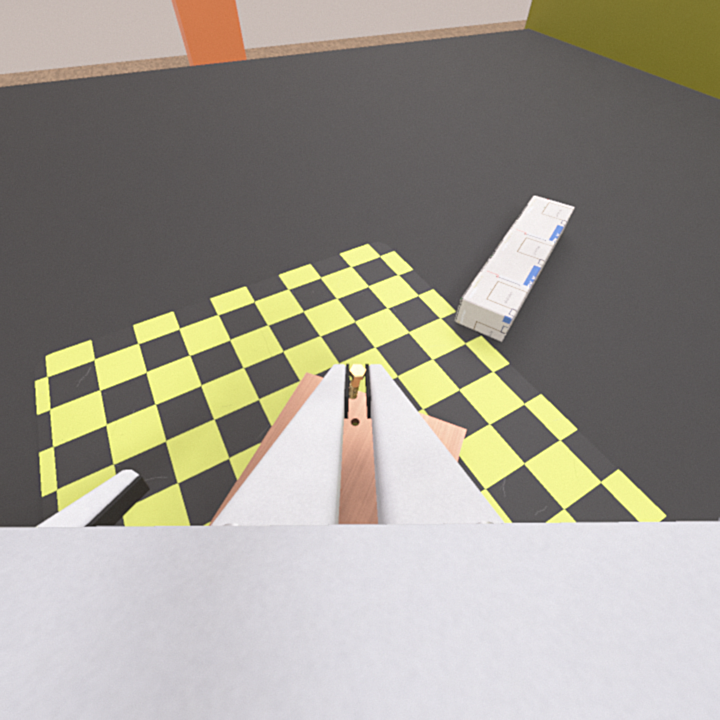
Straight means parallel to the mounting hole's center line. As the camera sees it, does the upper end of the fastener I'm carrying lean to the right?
Yes
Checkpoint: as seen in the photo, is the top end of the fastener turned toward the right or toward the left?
right
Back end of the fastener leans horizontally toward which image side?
Right
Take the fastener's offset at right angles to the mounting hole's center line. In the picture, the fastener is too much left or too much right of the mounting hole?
Too much left
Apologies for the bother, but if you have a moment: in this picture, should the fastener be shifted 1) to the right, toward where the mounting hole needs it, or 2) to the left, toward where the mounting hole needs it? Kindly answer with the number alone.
1
